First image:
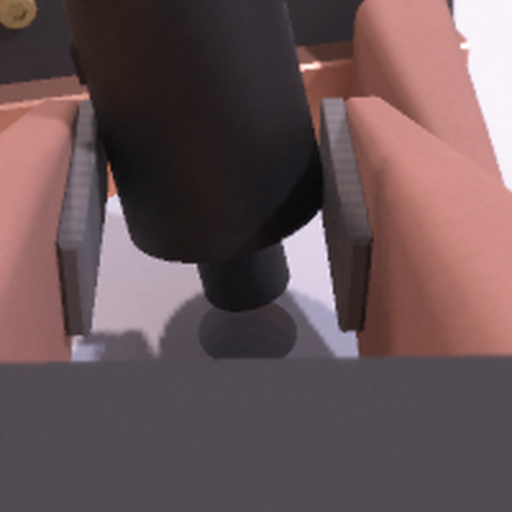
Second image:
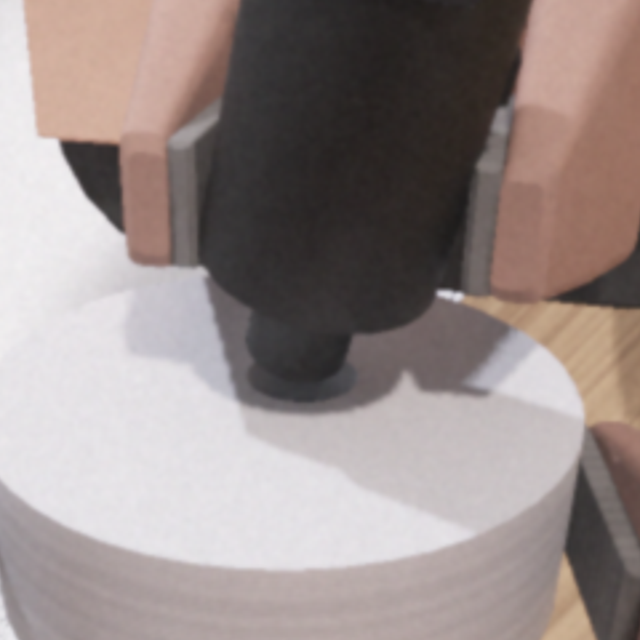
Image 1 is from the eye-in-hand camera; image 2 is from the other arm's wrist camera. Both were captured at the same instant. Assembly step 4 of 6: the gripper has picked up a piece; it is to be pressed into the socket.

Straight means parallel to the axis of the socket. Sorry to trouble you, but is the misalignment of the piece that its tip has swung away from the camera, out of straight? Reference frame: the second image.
Yes

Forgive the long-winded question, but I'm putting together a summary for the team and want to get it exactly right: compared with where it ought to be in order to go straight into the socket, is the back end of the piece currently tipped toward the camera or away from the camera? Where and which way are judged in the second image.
Toward

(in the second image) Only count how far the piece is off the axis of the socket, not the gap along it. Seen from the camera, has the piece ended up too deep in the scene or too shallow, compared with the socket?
Too shallow

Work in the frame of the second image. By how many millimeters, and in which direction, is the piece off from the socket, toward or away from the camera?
2.3 mm toward the camera

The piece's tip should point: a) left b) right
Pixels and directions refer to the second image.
b

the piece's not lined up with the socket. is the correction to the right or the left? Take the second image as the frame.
to the right

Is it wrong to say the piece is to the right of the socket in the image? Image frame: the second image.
Yes
